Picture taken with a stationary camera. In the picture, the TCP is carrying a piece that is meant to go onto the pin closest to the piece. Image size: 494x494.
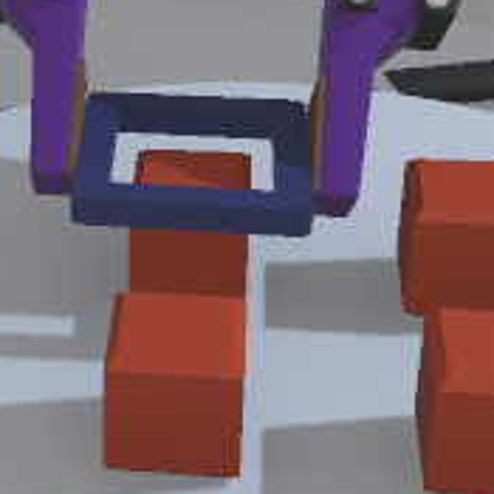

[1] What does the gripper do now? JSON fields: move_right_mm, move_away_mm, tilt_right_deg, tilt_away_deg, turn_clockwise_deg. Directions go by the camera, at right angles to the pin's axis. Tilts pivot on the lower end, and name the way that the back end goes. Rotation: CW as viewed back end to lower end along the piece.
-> {"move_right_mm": 0.0, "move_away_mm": 1.3, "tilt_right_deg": -2, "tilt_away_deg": 0, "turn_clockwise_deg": 1}

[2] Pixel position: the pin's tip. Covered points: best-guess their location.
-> [191, 173]

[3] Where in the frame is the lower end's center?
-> [192, 173]

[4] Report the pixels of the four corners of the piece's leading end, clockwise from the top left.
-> [87, 116], [303, 126], [312, 238], [69, 224]

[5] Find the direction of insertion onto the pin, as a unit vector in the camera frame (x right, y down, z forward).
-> [0.06, 0.86, 0.50]

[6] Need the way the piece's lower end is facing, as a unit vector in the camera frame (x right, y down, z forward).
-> [0.03, 0.86, 0.51]

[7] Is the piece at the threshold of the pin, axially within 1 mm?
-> yes

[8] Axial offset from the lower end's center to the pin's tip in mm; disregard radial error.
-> 0.8 mm

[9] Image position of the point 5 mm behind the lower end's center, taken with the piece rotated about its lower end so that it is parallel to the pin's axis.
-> [192, 151]

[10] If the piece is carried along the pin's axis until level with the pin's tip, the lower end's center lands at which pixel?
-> [191, 176]
